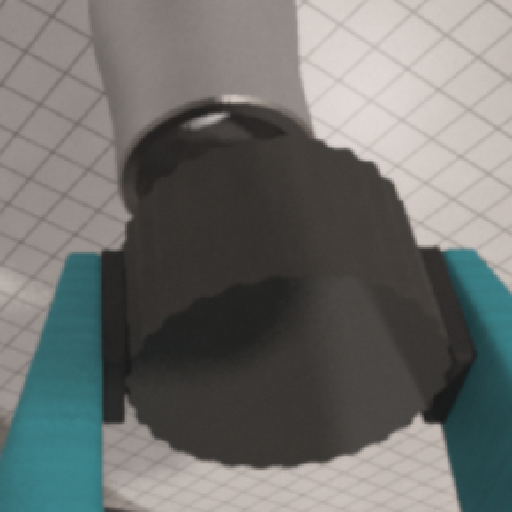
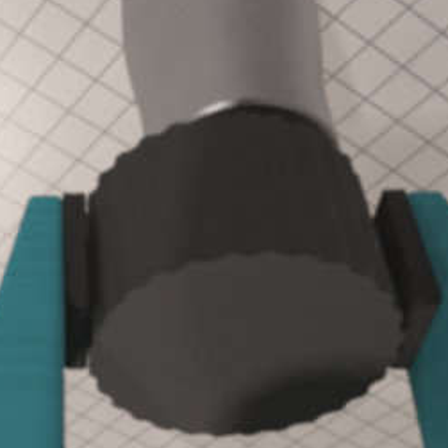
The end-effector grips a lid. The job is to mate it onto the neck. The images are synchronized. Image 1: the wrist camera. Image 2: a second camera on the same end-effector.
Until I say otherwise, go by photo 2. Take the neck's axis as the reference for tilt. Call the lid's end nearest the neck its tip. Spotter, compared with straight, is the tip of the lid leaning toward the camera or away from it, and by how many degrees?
Toward the camera, 3.8°

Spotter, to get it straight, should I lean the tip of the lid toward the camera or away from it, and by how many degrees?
Away from the camera, 3.8°

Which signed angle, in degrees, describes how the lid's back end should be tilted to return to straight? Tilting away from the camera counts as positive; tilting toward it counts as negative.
-3.8°

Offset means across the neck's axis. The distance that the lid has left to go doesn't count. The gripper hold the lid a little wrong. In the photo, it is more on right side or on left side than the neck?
Left side

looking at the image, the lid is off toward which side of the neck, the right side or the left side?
the left side

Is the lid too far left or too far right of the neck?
left

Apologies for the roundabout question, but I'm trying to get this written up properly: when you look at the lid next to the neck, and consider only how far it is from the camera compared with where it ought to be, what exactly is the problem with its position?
It's too close to the camera

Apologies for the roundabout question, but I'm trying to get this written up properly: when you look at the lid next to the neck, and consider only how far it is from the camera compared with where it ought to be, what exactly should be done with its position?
Move it farther from the camera

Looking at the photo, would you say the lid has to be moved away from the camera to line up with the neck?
Yes
